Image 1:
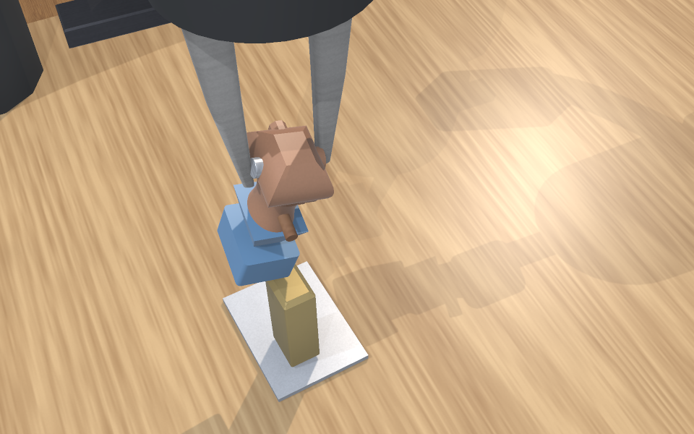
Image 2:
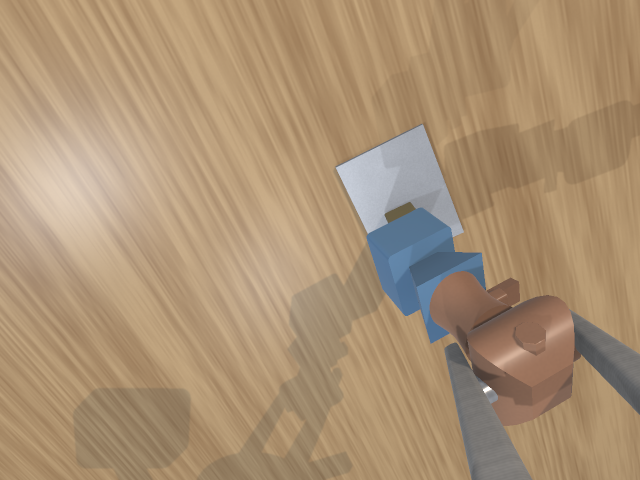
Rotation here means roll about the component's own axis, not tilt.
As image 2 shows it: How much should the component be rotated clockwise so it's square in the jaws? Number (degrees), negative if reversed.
-1
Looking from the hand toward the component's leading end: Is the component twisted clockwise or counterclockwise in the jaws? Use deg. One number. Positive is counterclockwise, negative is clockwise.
-1
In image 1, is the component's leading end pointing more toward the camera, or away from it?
Away
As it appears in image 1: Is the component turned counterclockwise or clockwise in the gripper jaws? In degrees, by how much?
Clockwise, 1°
